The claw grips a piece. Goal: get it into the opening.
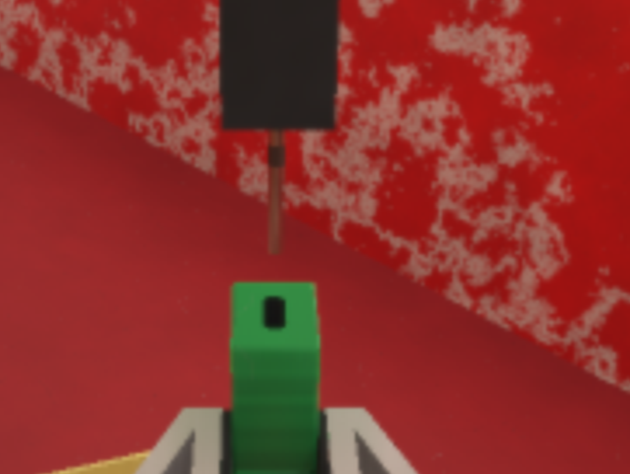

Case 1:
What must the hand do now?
It's lined up and straight, so push it straight in.
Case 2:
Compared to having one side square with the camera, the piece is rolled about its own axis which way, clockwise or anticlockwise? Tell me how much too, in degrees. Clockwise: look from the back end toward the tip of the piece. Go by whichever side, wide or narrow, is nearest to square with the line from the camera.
Can't tell exactly from this view: somewhere between 12 degrees clockwise and 16 degrees anticlockwise. A closer look or another angle would help.
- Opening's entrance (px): [274, 312]
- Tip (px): [275, 241]
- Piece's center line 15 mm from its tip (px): [276, 127]
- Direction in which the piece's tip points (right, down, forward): [0.00, 0.89, 0.46]
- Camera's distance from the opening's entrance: 14.7 cm
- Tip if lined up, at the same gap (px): [275, 241]
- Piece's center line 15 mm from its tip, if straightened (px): [276, 127]
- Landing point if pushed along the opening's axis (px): [274, 312]
